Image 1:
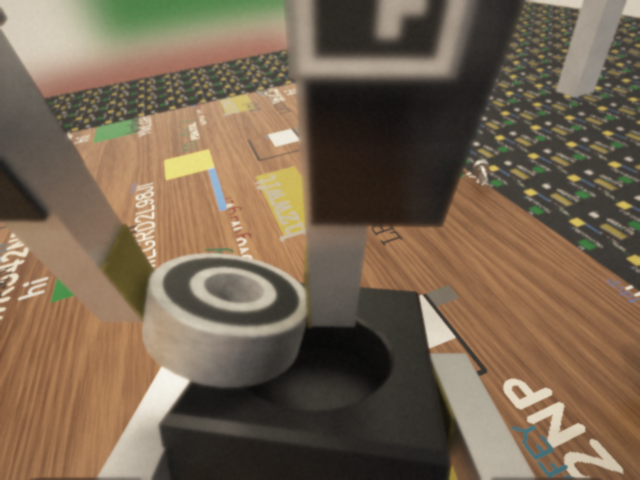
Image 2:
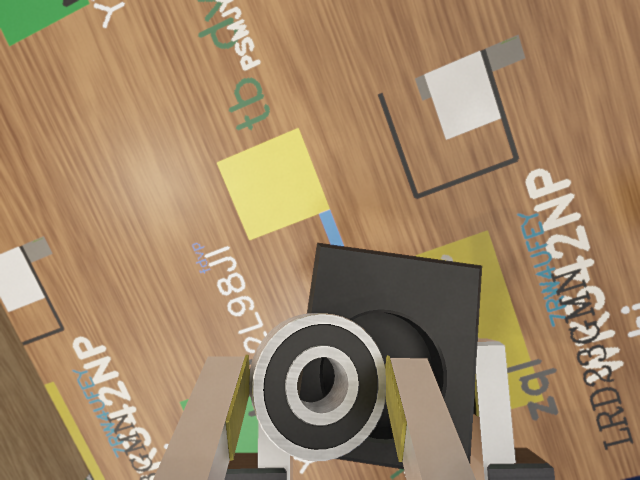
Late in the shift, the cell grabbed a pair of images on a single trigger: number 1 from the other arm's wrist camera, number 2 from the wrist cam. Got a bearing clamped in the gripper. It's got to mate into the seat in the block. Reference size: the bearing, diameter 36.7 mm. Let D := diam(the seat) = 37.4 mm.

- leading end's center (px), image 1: (225, 332)
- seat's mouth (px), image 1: (314, 350)
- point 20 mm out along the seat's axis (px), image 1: (314, 276)
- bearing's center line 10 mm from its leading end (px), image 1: (232, 296)
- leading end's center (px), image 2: (312, 377)
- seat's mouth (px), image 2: (383, 374)
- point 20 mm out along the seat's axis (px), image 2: (396, 387)
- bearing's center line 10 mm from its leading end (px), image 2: (320, 383)
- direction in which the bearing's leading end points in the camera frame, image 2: [-0.25, 0.19, 0.95]
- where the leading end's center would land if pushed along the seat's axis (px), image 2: (312, 374)
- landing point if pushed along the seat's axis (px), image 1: (226, 348)
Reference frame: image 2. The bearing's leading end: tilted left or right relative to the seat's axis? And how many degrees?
left, 15°
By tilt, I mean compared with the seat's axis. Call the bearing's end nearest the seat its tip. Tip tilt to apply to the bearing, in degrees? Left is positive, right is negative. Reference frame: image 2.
-15°
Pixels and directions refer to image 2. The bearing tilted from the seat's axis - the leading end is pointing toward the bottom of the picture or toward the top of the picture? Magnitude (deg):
0°
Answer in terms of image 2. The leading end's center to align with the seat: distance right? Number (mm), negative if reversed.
21.7
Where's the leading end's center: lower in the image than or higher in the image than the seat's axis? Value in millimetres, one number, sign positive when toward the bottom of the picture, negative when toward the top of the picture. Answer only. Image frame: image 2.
0.0
